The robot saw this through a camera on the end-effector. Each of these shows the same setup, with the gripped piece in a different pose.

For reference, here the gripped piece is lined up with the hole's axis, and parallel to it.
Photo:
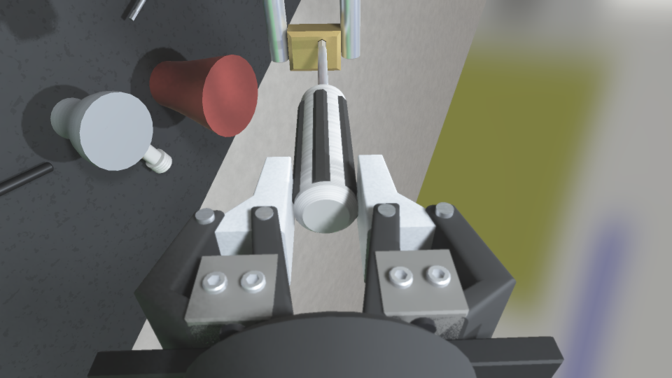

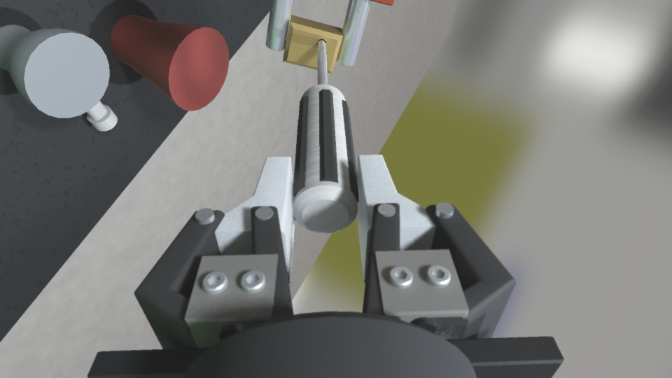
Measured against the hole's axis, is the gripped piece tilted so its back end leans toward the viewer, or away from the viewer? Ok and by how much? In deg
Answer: 0 degrees

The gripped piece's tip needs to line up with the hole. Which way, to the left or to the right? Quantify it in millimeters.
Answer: 0.1 mm right
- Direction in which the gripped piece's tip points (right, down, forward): [-0.04, -0.64, 0.77]

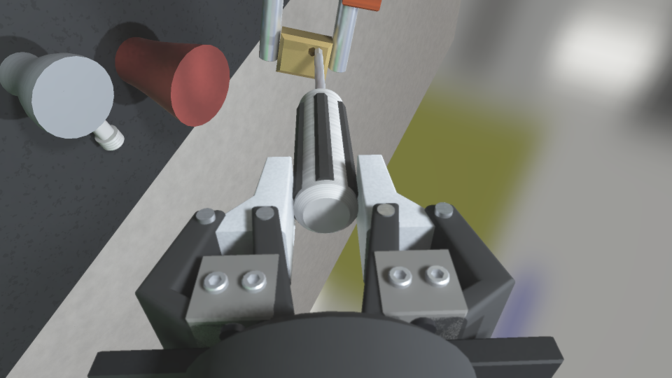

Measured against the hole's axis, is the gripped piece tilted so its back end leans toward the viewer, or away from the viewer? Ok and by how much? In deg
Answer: 0 degrees

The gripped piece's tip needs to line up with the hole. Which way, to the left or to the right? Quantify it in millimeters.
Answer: 3.5 mm left
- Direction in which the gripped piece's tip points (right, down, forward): [-0.05, -0.61, 0.79]

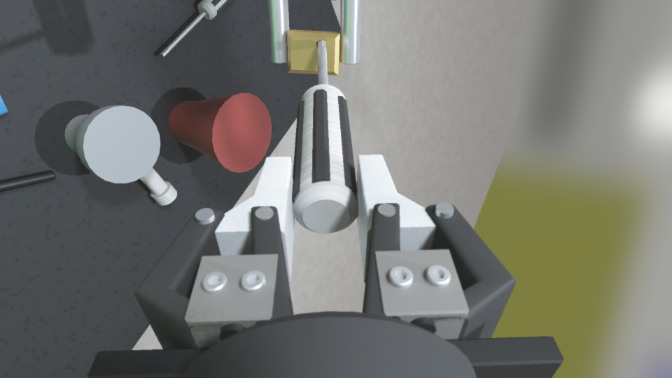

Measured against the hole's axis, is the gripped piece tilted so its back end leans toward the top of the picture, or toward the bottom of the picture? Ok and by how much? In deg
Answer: 14 degrees down

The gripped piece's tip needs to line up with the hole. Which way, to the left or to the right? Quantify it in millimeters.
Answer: 1.3 mm left
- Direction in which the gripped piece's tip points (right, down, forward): [-0.04, -0.64, 0.77]

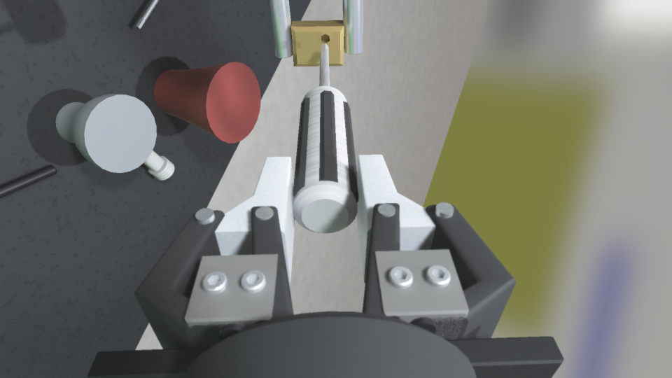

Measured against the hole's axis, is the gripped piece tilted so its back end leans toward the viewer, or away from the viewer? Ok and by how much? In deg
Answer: 2 degrees away

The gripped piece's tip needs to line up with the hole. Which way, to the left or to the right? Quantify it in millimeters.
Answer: 0.8 mm right
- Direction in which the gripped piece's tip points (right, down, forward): [-0.02, -0.63, 0.78]

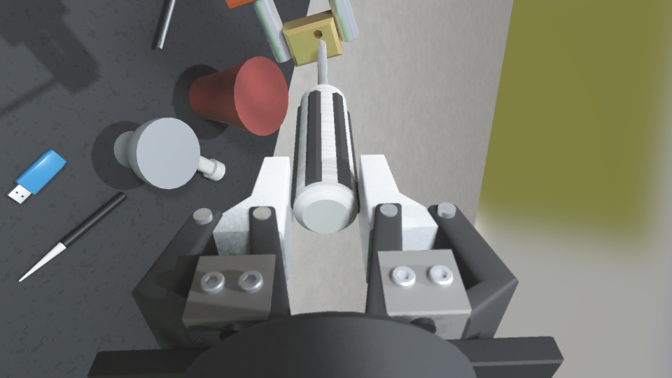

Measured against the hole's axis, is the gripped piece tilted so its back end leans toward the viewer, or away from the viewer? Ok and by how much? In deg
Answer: 3 degrees toward

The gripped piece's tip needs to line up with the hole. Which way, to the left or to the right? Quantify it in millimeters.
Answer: 2.3 mm left
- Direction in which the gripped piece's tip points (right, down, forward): [-0.04, -0.64, 0.77]

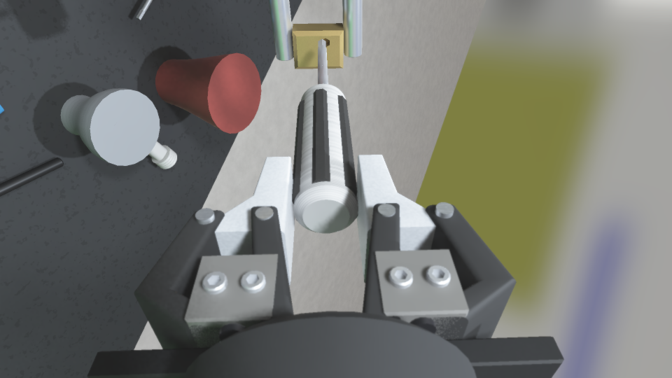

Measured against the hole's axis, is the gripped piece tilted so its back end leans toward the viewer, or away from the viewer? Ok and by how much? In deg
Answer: 0 degrees

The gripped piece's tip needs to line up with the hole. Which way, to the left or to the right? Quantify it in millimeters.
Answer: 2.2 mm right
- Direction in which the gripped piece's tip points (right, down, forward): [-0.04, -0.64, 0.77]

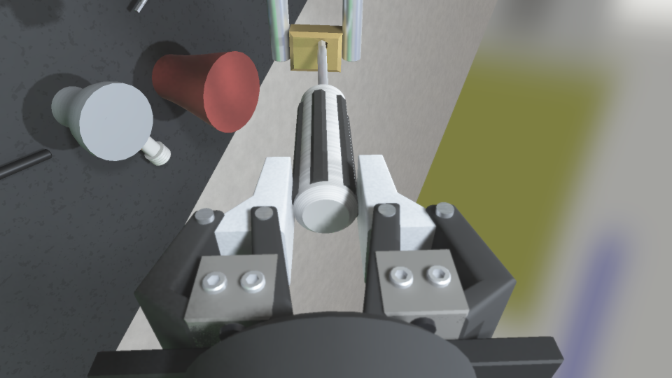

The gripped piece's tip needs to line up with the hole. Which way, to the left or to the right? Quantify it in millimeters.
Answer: 0.8 mm right
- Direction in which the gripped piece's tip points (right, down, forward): [-0.04, -0.64, 0.77]
